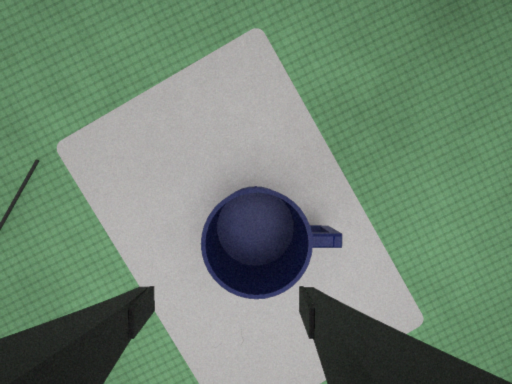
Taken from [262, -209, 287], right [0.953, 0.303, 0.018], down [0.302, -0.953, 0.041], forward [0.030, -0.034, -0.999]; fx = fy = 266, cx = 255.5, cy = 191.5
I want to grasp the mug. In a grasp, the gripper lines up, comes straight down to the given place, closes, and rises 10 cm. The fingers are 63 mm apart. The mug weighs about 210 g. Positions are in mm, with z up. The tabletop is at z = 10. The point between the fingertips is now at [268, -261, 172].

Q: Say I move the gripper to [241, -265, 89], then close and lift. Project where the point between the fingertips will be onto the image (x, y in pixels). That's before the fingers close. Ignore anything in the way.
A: [202, 243]

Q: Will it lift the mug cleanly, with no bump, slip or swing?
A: No.
